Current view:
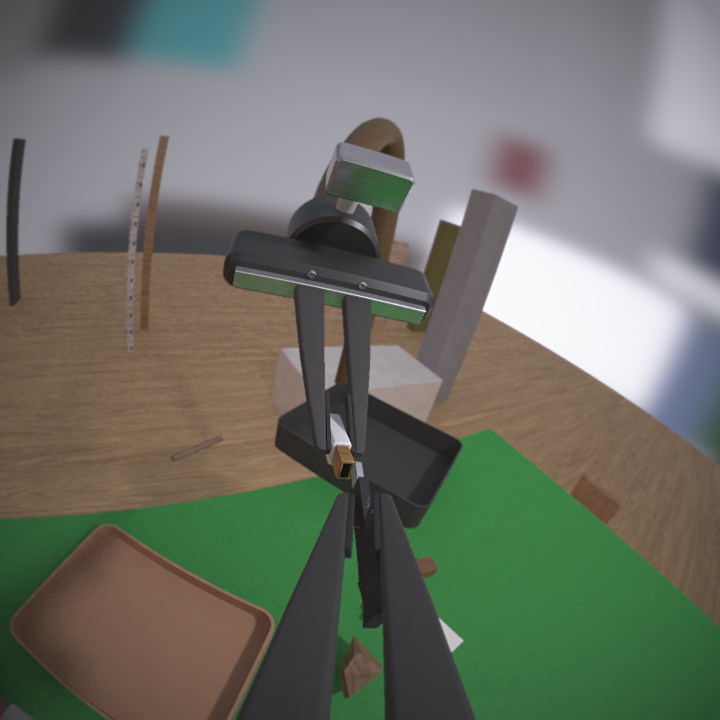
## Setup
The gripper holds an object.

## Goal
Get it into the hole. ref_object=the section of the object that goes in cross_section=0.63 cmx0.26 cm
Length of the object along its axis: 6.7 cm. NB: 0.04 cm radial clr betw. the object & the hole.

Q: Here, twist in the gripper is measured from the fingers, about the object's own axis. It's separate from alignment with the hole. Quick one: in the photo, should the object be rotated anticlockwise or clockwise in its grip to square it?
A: It should be rotated anticlockwise in its grip.
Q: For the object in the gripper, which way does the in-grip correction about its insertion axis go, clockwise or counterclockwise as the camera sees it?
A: counterclockwise
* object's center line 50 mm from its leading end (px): [370, 573]
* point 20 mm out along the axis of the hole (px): [356, 501]
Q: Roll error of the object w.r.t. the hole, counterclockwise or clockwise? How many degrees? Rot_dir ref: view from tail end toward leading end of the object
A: clockwise, 3°
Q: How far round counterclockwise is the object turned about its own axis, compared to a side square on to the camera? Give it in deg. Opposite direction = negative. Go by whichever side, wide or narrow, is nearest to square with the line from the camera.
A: -23
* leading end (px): [356, 466]
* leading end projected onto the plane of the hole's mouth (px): [355, 465]
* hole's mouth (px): [345, 470]
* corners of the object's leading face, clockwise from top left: [355, 461], [361, 462], [356, 472], [350, 471]
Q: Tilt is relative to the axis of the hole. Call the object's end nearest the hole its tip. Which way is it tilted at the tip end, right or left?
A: right
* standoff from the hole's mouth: 0.8 mm
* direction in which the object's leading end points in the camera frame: [-0.10, -0.47, 0.87]
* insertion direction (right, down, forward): [-0.24, -0.32, 0.92]
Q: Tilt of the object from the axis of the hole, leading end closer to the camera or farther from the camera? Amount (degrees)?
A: closer, 7°
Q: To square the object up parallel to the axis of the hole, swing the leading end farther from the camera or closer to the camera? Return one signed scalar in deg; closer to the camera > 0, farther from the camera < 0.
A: -7
